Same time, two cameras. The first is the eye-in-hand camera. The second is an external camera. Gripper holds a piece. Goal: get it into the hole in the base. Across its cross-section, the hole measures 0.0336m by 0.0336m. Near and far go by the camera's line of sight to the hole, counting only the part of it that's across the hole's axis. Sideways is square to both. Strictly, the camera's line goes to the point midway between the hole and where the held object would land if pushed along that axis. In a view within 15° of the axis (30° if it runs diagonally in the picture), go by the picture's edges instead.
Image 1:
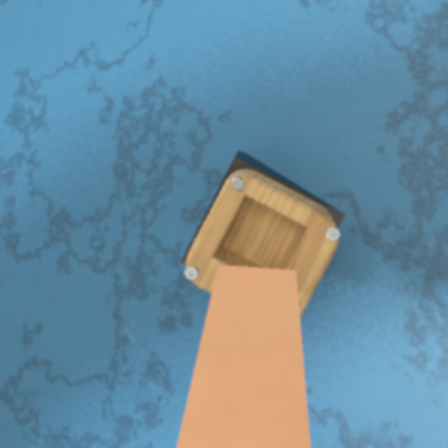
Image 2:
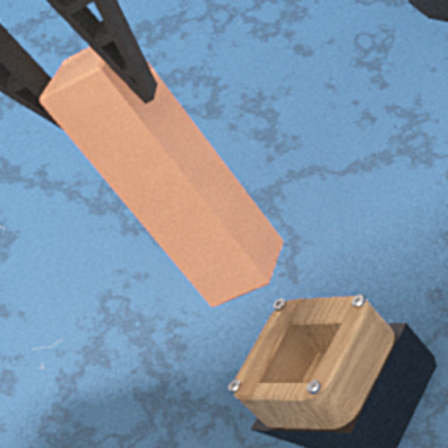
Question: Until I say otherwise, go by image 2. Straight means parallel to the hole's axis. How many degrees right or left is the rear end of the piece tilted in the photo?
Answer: 5° right.

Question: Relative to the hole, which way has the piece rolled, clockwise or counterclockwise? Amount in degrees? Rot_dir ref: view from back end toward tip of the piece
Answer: counterclockwise, 23°

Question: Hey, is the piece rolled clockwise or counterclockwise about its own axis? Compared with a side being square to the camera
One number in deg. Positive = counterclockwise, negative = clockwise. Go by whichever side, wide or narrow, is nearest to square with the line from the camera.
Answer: -33

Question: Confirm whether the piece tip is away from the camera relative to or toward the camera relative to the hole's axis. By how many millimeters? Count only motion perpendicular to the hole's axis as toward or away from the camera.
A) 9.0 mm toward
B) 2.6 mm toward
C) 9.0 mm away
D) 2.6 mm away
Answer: C

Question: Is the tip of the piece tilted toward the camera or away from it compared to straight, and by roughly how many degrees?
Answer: Toward the camera, 6°
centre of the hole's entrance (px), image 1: (260, 243)
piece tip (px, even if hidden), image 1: (254, 301)
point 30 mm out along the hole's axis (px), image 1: (259, 265)
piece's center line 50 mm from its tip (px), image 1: (248, 394)
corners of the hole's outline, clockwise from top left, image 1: (245, 195), (307, 228), (275, 290), (212, 257)
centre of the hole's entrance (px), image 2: (298, 351)
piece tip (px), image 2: (249, 275)
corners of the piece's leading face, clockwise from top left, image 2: (230, 267), (282, 245), (268, 284), (215, 306)
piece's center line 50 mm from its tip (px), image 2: (176, 184)
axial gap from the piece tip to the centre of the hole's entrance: 39.1 mm
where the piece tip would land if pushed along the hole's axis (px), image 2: (303, 332)
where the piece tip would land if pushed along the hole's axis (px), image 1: (256, 267)
